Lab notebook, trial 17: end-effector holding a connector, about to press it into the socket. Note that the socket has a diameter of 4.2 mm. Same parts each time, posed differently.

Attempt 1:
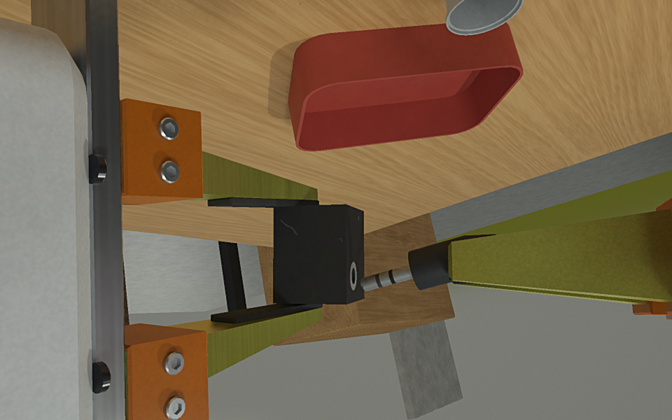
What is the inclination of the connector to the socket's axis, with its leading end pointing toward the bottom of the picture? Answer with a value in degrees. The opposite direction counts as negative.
15.0

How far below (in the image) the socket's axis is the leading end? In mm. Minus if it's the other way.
2.2

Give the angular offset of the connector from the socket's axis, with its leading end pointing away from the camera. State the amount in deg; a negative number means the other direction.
6.4

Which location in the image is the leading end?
[362, 285]

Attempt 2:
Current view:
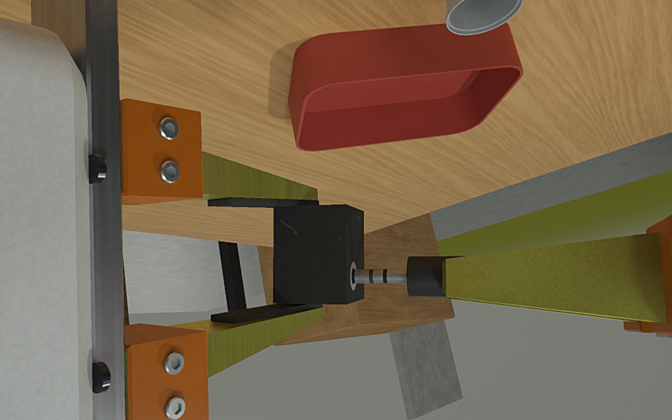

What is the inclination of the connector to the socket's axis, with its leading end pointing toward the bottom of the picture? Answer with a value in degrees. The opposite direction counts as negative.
0.0

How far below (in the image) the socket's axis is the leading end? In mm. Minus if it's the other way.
0.0

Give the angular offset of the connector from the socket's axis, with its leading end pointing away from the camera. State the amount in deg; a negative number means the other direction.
0.0

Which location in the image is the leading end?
[353, 276]

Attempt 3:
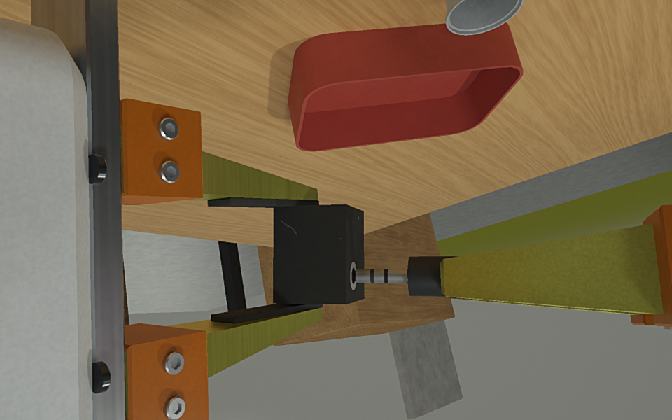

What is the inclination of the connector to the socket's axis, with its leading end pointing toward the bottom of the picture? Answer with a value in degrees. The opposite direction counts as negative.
-0.1

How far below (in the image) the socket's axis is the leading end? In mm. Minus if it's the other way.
0.0

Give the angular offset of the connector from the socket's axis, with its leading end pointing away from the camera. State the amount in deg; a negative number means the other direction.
-1.0

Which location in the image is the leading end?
[354, 275]

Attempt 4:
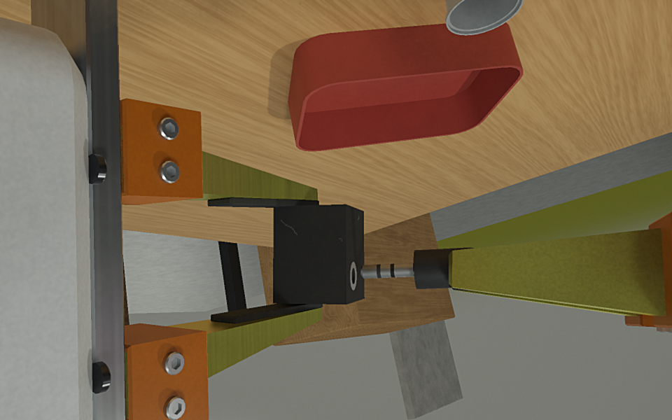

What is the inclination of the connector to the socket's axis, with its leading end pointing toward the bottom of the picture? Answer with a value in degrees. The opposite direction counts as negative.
2.5

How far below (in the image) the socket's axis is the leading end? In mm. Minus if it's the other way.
-1.0

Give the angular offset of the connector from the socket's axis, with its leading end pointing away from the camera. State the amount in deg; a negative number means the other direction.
-0.8

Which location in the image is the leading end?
[361, 271]

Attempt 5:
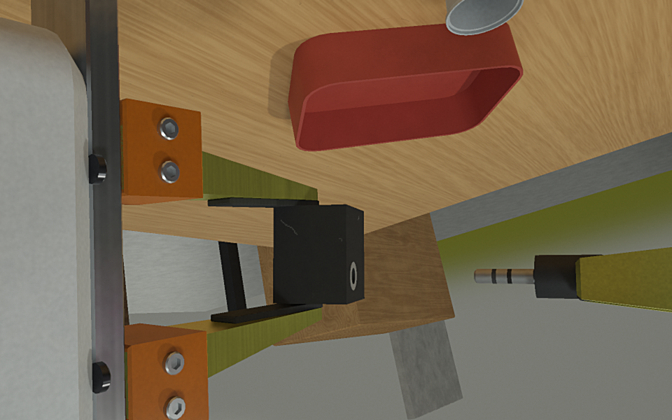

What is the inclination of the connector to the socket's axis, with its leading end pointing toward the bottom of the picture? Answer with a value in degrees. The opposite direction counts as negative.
-0.1

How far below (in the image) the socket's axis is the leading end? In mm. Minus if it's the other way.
-0.1

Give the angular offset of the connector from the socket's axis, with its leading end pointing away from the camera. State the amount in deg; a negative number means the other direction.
9.8

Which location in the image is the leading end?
[474, 276]

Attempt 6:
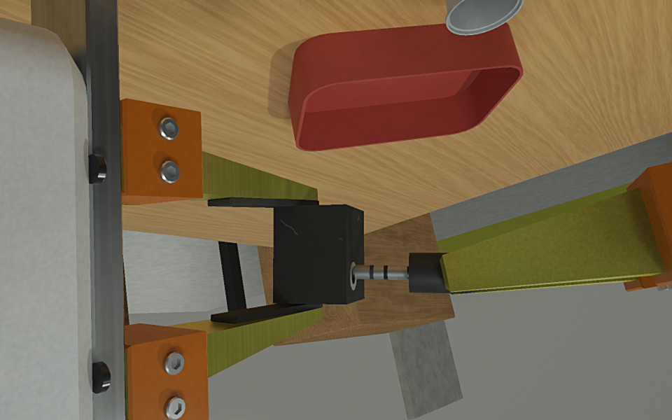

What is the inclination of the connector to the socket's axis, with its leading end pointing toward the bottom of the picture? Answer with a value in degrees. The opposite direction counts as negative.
-0.5

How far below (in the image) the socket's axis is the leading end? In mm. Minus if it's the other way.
-1.0

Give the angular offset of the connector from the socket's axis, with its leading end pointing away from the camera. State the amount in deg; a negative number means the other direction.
-4.9

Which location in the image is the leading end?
[353, 272]

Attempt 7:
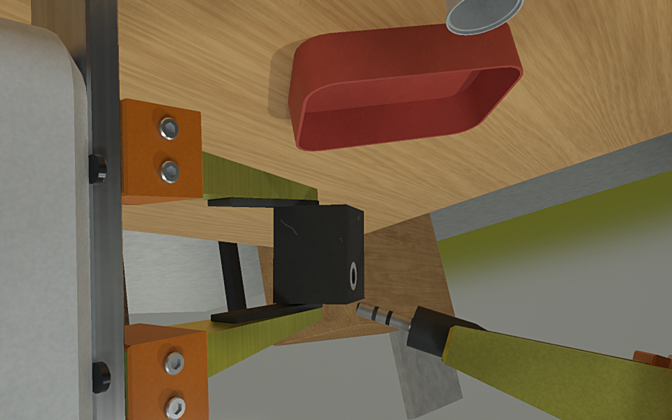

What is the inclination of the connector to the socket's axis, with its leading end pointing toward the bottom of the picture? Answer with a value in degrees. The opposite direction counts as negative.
-16.5

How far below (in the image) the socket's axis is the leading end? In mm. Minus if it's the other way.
7.8

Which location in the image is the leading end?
[357, 307]

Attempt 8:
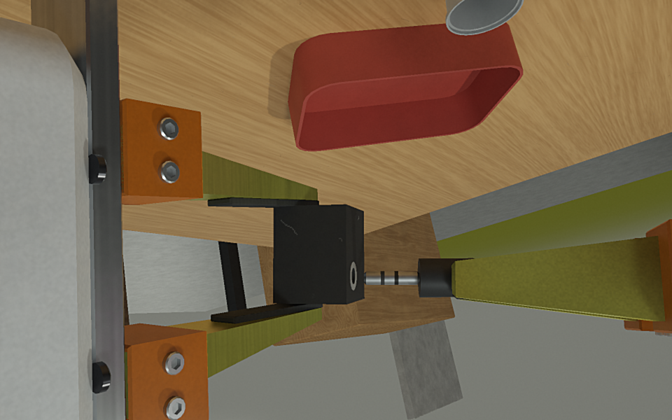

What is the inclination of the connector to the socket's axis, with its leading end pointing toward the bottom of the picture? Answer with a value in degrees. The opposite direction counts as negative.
0.5

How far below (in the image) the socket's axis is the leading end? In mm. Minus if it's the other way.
0.5

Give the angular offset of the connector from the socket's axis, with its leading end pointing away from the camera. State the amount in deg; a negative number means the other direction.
-10.8

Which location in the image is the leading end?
[364, 278]
